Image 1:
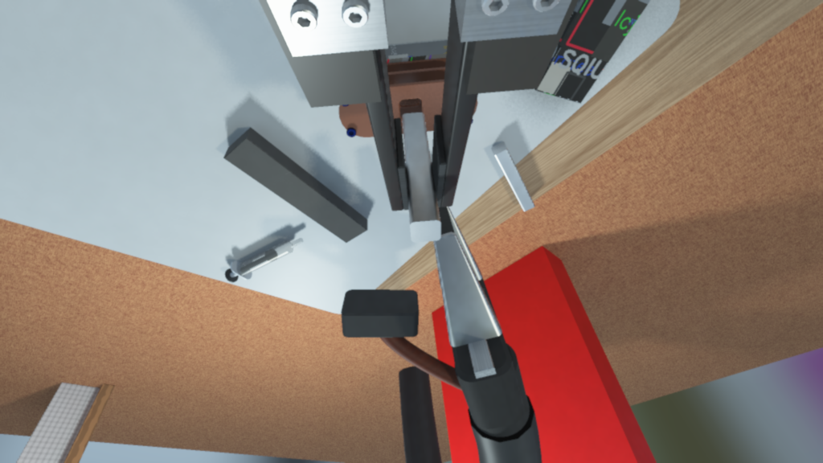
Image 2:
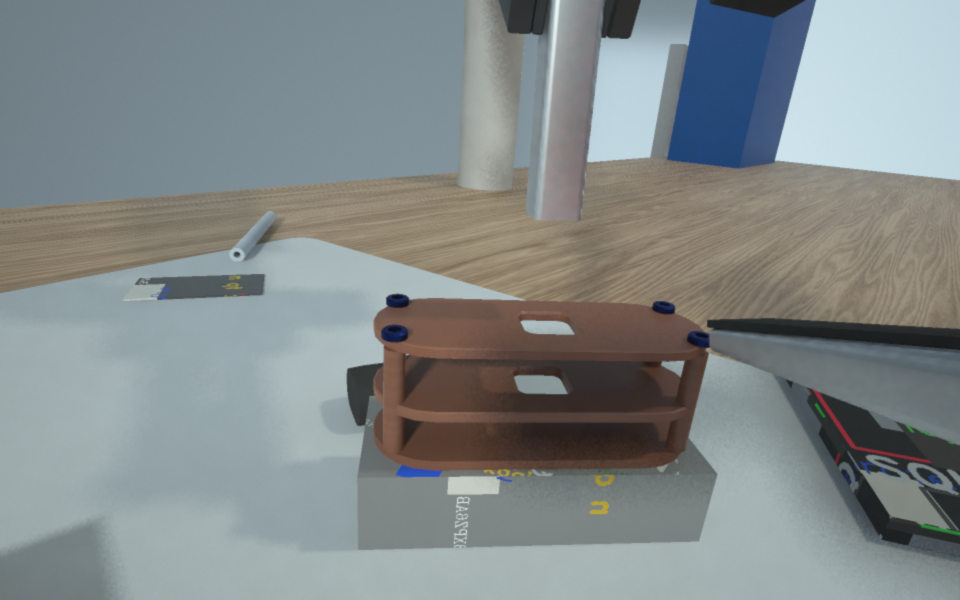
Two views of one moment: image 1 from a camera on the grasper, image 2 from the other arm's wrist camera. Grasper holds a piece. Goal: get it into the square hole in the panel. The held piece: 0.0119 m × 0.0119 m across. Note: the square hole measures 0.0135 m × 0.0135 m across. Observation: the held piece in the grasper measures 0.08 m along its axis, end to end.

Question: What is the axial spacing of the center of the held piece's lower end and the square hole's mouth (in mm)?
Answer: 25.9 mm

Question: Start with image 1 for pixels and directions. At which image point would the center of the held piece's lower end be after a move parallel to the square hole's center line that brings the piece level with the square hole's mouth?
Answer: (409, 99)

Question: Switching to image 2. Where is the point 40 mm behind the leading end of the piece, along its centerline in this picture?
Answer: (569, 34)

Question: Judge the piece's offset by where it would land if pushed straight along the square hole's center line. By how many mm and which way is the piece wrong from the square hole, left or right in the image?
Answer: 2.2 mm left

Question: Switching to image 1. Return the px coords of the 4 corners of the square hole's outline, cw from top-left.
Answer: (399, 100), (421, 98), (422, 119), (400, 121)

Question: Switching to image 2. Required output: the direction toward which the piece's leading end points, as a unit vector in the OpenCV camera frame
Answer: [-0.04, 0.93, 0.36]

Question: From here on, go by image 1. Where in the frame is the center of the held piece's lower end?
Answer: (413, 123)

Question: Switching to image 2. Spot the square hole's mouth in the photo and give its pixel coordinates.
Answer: (548, 322)

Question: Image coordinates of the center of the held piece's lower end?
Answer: (552, 215)

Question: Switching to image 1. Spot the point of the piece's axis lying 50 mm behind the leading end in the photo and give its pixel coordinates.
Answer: (420, 182)

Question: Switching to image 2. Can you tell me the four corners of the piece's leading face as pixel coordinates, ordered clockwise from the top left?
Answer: (524, 209), (569, 210), (582, 220), (533, 220)

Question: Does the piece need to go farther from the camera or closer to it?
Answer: Closer to the camera, by 6.1 mm.

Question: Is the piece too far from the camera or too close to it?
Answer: Too far from the camera, by 6.1 mm.

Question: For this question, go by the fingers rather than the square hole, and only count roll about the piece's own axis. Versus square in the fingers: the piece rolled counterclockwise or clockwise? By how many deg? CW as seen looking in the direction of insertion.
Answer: 0.0°

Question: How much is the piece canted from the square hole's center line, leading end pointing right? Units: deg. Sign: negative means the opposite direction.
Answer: 1.5

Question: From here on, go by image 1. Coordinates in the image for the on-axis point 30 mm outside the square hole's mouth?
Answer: (415, 137)

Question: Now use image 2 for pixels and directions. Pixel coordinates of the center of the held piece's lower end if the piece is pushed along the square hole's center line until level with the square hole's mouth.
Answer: (540, 312)

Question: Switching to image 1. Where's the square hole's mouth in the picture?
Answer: (411, 110)

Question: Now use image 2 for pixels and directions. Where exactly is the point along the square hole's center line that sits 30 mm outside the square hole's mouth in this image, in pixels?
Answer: (563, 203)

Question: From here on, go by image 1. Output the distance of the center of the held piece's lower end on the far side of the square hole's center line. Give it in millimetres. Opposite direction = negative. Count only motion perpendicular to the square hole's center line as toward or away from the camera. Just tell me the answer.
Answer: -6.5

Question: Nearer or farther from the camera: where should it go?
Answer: farther
